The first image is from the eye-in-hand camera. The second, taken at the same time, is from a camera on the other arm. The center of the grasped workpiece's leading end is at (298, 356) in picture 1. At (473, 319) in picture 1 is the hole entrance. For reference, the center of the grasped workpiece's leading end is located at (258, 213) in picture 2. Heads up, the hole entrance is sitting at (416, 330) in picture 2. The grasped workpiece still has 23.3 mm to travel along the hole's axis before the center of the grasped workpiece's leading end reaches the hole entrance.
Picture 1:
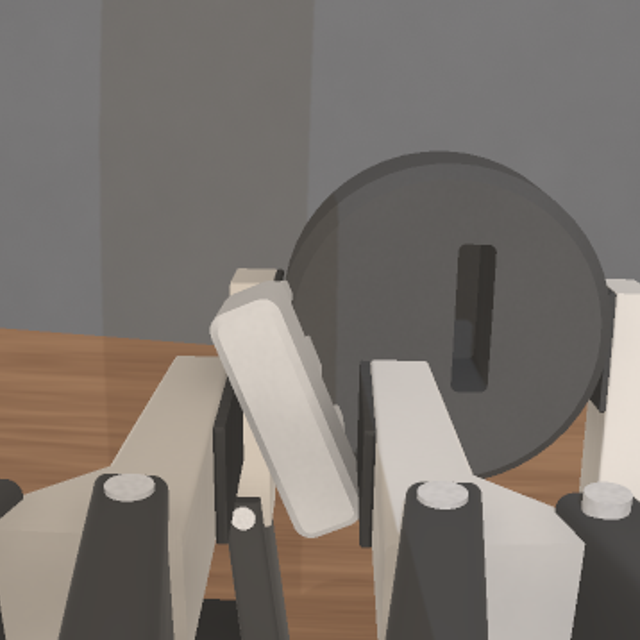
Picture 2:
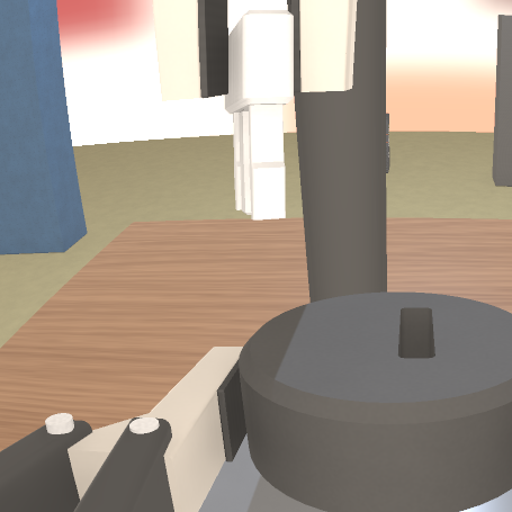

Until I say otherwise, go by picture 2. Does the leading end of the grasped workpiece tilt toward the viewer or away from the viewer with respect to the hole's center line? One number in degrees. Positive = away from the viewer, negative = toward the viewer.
-5
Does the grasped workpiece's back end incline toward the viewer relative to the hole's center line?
No
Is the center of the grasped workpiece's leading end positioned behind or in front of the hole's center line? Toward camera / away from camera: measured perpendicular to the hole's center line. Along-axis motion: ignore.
Behind
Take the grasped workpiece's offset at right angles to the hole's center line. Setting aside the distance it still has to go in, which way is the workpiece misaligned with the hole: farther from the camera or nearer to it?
Farther
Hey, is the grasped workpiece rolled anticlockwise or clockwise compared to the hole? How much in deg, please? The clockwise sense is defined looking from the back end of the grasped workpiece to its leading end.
23° anticlockwise
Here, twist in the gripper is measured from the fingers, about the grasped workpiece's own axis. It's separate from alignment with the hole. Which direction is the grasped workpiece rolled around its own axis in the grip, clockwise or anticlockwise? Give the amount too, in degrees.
23° anticlockwise
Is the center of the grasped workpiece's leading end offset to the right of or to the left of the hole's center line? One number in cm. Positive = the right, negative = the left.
-2.9
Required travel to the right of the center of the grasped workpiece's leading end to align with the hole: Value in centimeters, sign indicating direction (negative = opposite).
2.9
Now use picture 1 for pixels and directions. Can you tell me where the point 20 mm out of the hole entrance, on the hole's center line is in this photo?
(489, 355)
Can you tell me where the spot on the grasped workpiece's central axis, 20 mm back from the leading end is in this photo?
(292, 391)
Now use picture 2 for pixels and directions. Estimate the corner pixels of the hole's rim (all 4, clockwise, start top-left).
(400, 307), (431, 307), (435, 358), (397, 358)
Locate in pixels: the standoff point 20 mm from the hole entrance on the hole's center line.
(416, 229)
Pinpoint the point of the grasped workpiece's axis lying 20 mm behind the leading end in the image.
(255, 106)
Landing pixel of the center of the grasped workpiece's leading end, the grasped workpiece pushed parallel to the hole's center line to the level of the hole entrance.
(267, 330)
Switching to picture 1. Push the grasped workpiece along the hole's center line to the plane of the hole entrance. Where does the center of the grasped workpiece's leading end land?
(303, 314)
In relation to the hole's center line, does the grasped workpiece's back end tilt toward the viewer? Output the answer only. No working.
Yes
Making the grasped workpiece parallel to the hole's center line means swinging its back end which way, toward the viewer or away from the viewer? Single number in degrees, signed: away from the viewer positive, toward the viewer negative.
5
